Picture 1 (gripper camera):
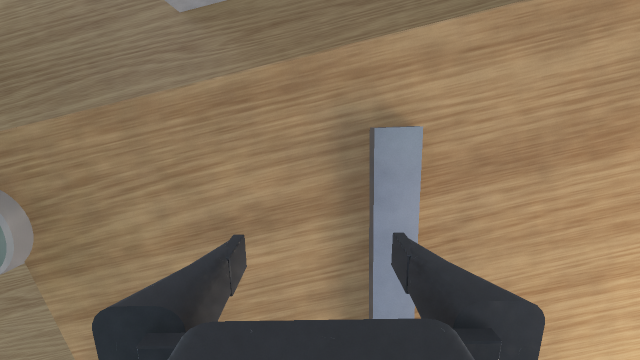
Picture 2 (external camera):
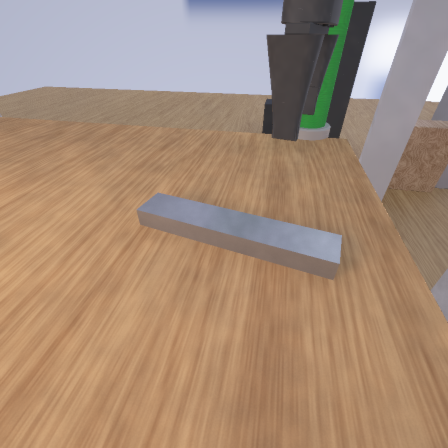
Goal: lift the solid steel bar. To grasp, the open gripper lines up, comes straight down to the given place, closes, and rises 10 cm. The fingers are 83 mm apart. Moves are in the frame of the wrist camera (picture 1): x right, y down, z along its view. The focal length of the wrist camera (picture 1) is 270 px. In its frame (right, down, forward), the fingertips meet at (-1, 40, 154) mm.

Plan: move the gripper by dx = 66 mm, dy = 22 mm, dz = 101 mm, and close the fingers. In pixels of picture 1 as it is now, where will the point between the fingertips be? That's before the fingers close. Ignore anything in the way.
(389, 245)

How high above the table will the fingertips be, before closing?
6 mm

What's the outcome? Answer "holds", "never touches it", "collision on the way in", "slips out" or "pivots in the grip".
holds

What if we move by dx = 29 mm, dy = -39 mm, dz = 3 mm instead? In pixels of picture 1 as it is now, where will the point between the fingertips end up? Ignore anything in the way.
(368, 181)

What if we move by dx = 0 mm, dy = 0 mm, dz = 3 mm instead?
(319, 248)

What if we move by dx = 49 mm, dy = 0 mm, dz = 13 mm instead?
(398, 244)

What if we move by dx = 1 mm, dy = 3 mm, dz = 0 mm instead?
(321, 254)
